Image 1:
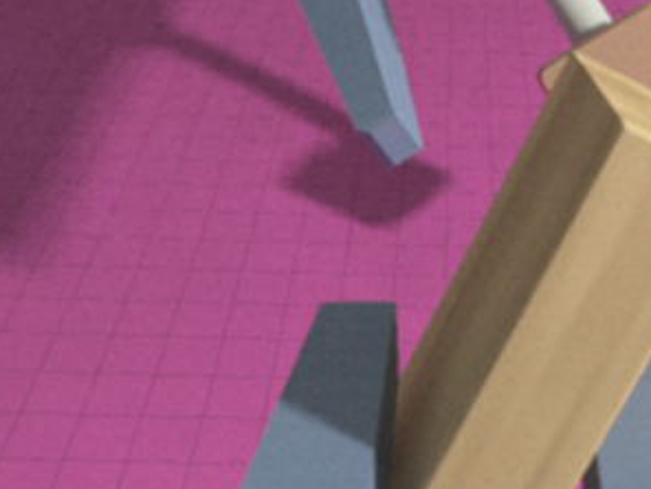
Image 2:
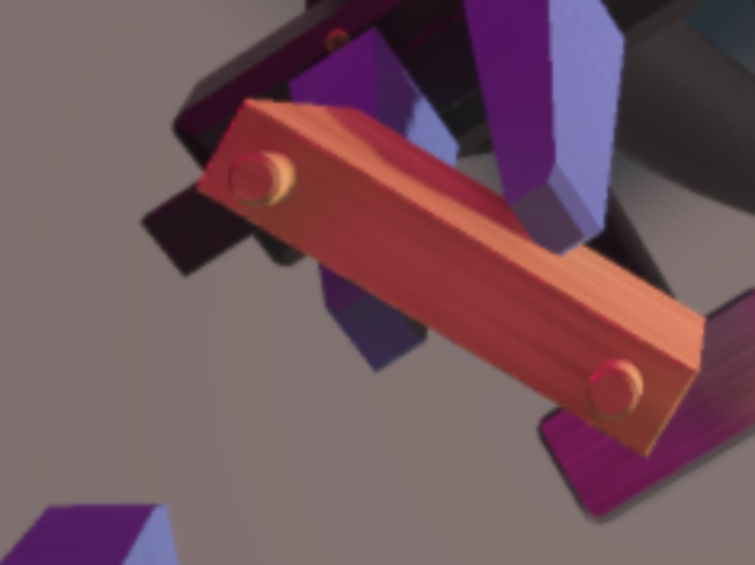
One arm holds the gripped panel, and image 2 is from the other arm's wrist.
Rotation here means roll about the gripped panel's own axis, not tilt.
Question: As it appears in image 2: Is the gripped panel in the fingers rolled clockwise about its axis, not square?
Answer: no
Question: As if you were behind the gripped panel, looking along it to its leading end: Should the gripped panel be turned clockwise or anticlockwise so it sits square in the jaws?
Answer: anticlockwise
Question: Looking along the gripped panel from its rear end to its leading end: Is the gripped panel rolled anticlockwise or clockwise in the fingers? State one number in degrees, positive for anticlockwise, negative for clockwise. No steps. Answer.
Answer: -27
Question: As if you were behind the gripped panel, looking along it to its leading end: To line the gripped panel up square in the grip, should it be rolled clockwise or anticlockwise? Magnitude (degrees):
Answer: anticlockwise, 27°
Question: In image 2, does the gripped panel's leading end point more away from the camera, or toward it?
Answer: toward
